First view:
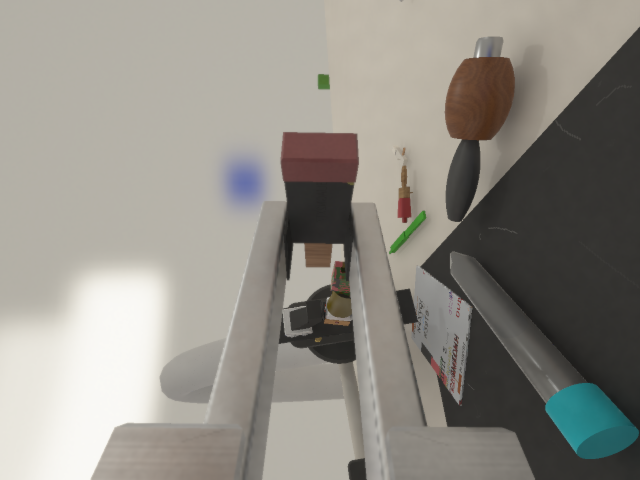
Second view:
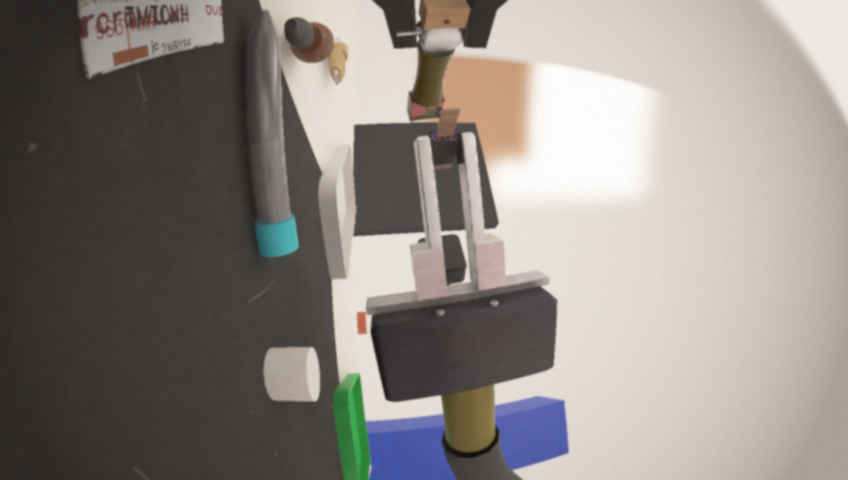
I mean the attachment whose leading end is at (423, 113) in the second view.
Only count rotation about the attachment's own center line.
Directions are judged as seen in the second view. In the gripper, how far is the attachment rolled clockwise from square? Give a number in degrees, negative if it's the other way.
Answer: -13
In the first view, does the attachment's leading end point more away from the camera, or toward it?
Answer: Toward
